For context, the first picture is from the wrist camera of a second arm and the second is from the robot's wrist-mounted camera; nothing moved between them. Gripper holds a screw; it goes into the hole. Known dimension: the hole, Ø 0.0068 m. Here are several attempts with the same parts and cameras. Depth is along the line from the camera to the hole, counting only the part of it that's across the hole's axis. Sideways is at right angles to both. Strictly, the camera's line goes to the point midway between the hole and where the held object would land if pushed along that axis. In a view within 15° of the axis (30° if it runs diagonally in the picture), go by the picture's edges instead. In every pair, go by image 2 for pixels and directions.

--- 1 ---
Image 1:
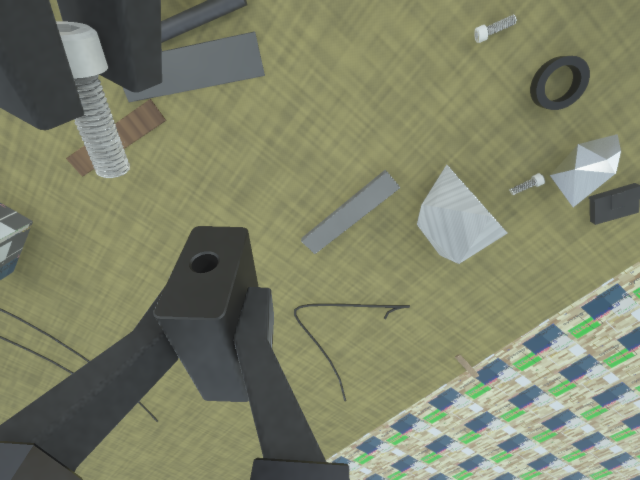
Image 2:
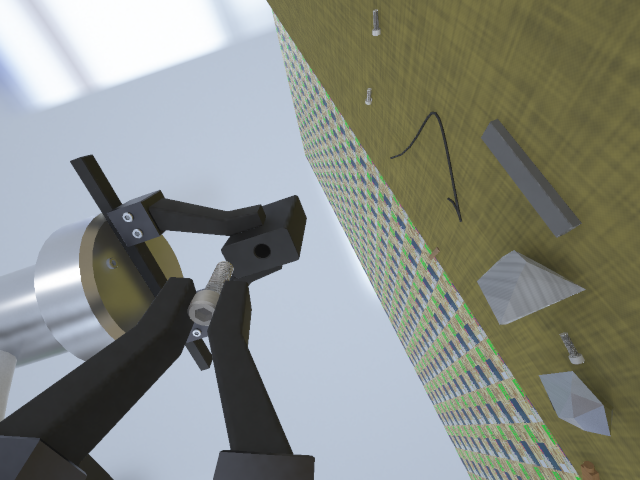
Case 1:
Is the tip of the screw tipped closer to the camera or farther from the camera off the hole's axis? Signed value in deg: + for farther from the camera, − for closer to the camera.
-3
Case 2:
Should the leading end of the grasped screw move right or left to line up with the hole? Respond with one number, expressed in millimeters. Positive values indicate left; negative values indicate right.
-9.7
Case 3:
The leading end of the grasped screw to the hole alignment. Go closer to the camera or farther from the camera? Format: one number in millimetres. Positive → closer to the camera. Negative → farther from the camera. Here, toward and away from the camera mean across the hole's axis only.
-4.1
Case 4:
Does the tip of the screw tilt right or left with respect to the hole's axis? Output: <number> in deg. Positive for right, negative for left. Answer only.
-4
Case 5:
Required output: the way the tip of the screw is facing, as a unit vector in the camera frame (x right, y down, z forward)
[0.00, -0.48, 0.88]

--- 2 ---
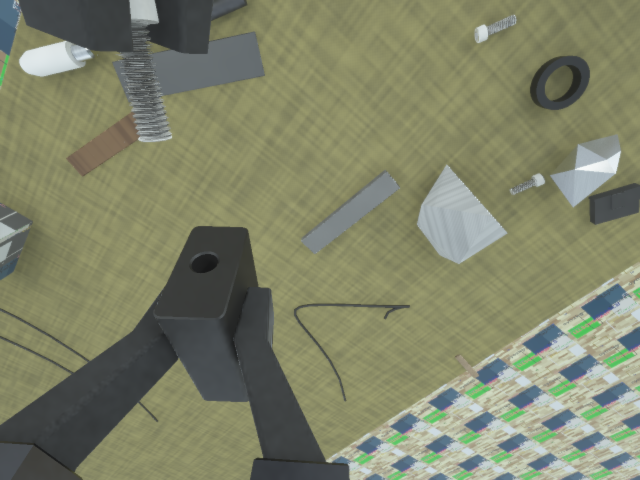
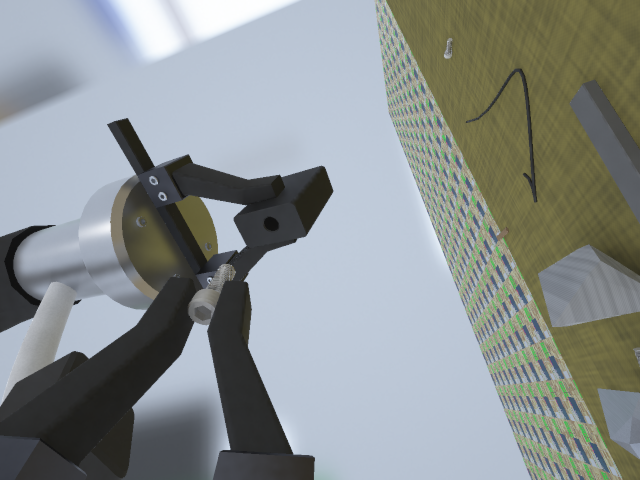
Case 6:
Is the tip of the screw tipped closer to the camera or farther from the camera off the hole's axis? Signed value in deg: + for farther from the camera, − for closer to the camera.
14
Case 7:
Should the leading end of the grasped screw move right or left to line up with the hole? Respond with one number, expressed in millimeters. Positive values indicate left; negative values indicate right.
-1.2
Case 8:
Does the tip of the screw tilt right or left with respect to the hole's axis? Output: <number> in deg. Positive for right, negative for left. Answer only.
-6
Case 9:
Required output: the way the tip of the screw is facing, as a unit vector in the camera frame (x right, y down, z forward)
[0.03, -0.41, 0.91]

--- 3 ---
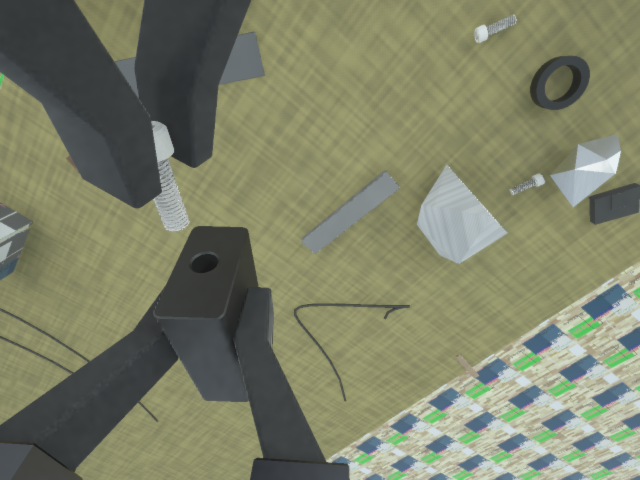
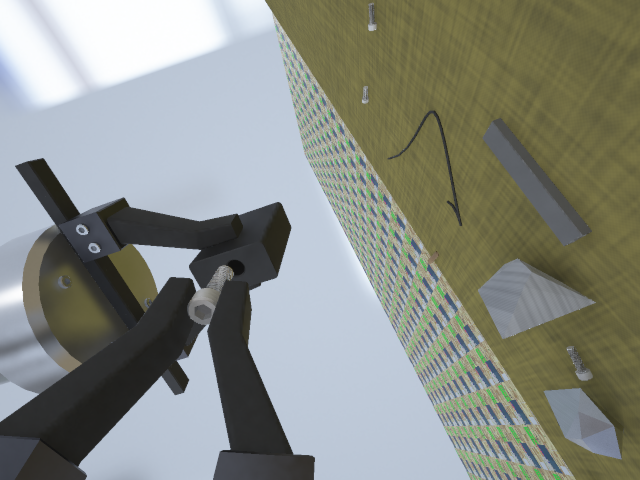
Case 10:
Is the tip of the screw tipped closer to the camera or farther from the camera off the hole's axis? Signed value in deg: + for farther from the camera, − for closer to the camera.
3
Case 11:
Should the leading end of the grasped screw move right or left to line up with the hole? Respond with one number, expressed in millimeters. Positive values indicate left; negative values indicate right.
-2.4
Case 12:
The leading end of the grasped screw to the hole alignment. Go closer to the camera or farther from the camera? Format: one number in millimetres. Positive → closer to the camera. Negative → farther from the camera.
-4.1
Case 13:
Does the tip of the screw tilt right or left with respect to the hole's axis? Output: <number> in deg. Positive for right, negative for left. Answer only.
0
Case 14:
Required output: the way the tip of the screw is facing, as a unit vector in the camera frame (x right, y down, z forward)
[-0.01, -0.37, 0.93]

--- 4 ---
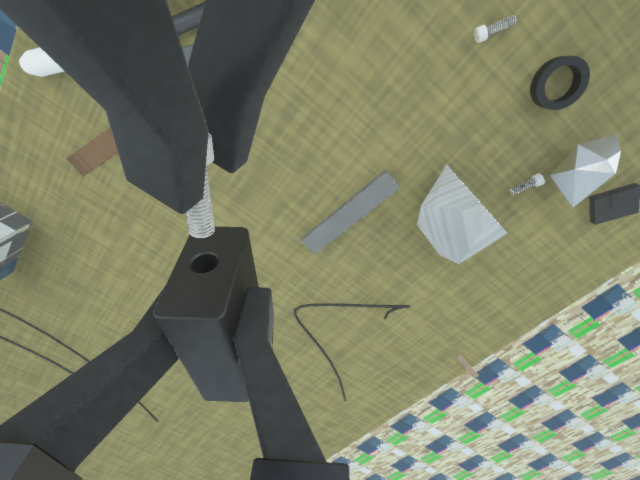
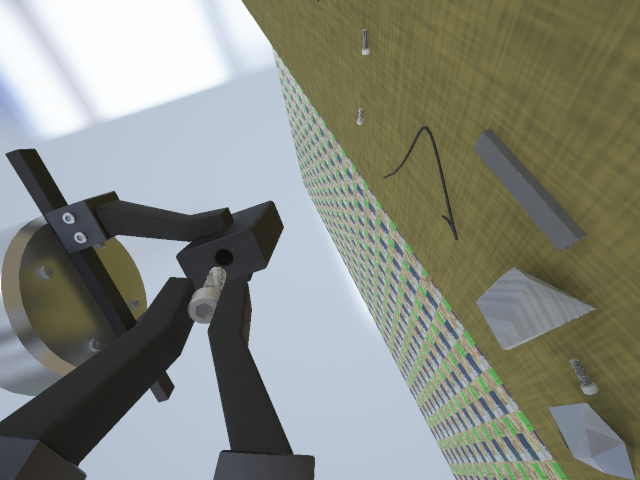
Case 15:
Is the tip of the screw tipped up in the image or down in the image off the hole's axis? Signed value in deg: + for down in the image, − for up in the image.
-1
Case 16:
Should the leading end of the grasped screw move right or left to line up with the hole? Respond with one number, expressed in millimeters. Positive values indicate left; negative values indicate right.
0.9
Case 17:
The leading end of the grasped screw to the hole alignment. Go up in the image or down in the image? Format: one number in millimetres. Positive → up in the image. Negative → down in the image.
1.6
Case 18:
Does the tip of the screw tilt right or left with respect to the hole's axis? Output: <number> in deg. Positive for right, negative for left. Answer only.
-9
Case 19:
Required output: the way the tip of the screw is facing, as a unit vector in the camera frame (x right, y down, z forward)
[-0.13, -0.34, 0.93]
